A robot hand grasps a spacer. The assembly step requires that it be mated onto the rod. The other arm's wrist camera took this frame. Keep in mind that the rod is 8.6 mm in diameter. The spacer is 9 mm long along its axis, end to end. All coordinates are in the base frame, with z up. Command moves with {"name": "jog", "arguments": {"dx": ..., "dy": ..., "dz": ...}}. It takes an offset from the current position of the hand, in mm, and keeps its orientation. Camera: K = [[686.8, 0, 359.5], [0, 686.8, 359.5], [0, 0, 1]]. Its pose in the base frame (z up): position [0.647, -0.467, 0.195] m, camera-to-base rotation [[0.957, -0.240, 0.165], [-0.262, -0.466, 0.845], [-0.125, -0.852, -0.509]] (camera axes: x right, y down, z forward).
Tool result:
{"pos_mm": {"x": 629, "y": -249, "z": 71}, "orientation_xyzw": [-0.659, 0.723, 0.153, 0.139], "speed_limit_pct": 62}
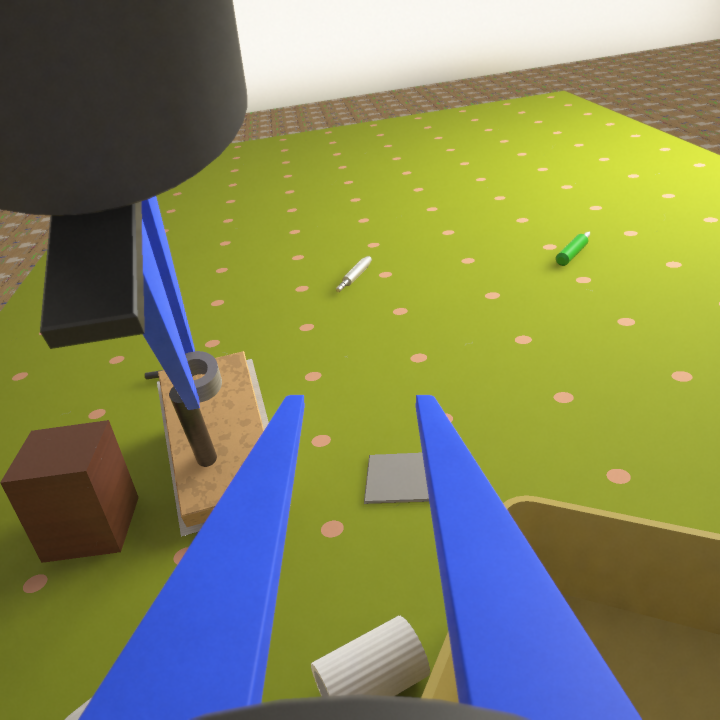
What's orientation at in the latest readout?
[-0.659, 0.723, 0.153, 0.139]
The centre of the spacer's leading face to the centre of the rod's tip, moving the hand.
{"name": "jog", "arguments": {"dx": -7, "dy": 2, "dz": -3}}
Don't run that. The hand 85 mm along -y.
{"name": "jog", "arguments": {"dx": 0, "dy": -85, "dz": 0}}
